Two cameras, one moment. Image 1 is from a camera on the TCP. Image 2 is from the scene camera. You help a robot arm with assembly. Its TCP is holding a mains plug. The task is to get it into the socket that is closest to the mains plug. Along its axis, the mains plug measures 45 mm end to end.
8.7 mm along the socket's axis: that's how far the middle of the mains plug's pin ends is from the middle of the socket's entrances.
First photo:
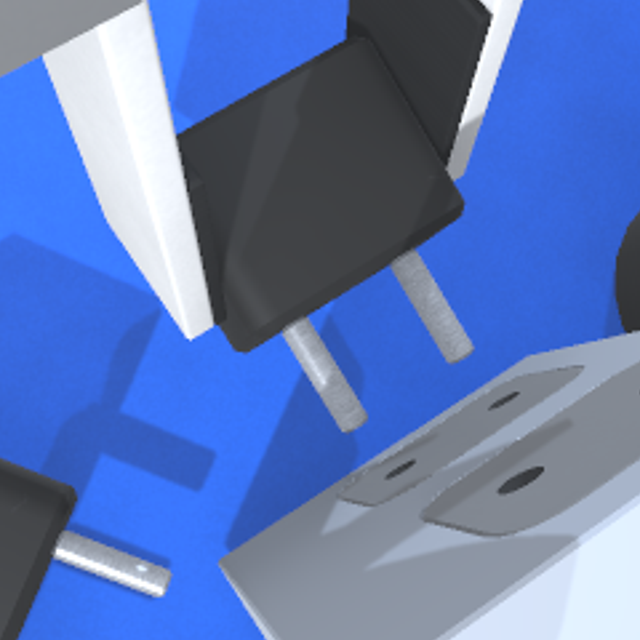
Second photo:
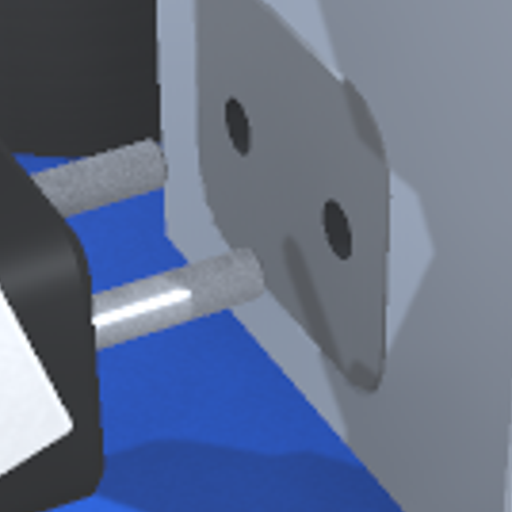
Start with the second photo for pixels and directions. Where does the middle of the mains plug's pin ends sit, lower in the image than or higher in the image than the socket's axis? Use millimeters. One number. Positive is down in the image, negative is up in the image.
+1
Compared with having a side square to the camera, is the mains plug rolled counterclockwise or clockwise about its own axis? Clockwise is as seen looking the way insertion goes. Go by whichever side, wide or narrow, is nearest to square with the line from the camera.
Clockwise
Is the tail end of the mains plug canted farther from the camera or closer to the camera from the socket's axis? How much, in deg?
0°
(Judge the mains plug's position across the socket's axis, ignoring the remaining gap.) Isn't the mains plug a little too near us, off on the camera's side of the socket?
Yes
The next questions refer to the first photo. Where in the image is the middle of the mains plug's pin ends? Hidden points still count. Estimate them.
(410, 392)
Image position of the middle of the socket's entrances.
(452, 434)
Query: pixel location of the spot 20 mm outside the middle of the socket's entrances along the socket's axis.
(382, 317)
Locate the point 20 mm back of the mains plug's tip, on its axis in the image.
(338, 273)
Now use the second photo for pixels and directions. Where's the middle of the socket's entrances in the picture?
(286, 176)
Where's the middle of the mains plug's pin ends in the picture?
(207, 215)
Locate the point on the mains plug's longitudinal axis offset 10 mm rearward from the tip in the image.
(101, 248)
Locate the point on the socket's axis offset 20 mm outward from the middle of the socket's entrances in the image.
(77, 240)
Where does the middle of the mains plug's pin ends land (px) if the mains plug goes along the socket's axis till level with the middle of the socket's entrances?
(297, 187)
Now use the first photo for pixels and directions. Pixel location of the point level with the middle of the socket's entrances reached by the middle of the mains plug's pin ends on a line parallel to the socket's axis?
(441, 442)
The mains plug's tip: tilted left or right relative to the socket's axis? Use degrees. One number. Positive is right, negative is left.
0
